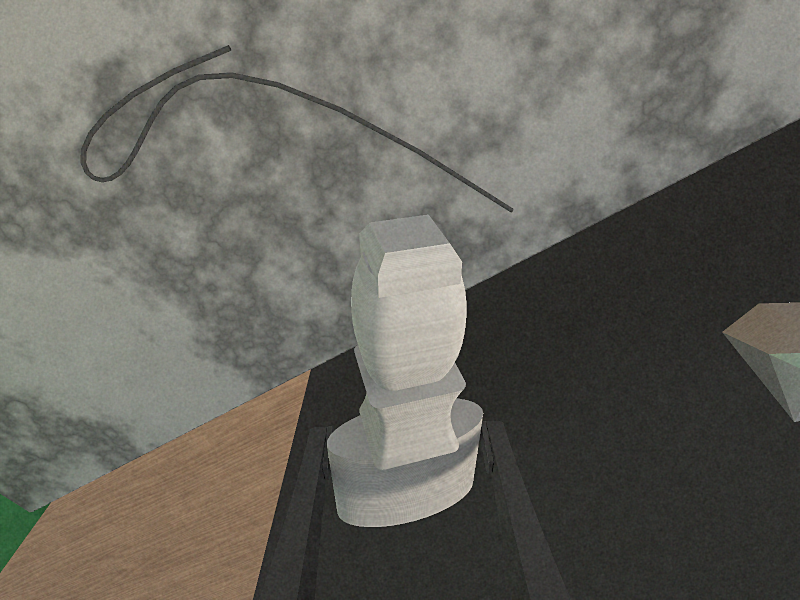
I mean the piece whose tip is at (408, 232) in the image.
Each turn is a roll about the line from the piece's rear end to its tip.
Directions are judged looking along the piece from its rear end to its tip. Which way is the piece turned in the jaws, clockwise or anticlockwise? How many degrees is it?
Clockwise, 15°

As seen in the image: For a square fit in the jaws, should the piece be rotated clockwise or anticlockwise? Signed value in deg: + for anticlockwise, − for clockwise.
-15
